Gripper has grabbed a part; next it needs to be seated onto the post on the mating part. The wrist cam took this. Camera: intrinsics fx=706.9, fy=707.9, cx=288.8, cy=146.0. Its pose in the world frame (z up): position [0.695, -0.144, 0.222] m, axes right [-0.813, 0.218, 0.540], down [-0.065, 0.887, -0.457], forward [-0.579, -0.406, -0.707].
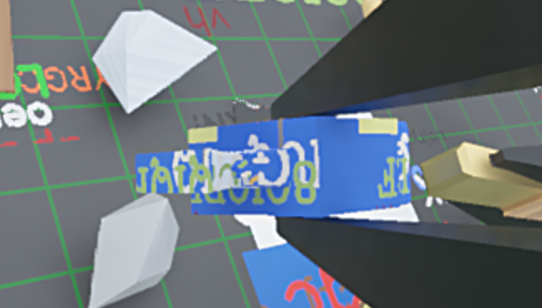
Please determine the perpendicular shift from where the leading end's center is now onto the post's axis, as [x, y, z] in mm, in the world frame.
[-0.8, 0.5, 5.4]
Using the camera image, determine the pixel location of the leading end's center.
(366, 164)
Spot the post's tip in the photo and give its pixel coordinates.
(441, 169)
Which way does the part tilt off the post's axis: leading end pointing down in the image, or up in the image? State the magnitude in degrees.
7° up
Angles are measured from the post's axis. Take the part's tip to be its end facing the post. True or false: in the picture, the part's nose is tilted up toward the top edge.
True
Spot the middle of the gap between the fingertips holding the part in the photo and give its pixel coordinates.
(278, 168)
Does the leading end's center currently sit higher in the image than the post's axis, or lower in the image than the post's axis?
Lower
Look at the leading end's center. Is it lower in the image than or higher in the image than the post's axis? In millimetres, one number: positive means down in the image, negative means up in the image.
2.6
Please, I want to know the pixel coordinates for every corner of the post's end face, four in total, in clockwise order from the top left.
(422, 167), (456, 150), (462, 171), (427, 187)
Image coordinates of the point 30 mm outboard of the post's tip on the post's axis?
(377, 156)
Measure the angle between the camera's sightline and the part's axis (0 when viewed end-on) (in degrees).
37
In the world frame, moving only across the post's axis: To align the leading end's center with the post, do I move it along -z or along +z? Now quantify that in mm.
5.4 mm +z
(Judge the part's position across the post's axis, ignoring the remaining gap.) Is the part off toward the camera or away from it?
away
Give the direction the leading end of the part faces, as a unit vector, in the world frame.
[-0.98, -0.15, -0.15]
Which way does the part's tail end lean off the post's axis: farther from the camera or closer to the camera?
Closer
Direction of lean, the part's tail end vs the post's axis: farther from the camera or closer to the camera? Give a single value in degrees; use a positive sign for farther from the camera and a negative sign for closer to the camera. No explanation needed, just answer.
-5
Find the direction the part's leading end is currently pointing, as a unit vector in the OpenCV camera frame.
[0.68, -0.01, 0.73]
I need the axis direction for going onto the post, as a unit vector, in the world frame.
[-0.99, 0.00, -0.15]
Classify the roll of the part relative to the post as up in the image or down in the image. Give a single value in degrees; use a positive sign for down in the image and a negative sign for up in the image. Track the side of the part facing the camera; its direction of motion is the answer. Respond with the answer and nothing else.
20
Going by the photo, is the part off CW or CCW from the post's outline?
It's off 20° CW.
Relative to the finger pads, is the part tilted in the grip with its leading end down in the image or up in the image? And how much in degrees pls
0°
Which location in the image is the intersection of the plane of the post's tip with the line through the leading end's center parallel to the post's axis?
(427, 175)
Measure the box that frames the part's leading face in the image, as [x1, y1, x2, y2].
[325, 121, 411, 205]
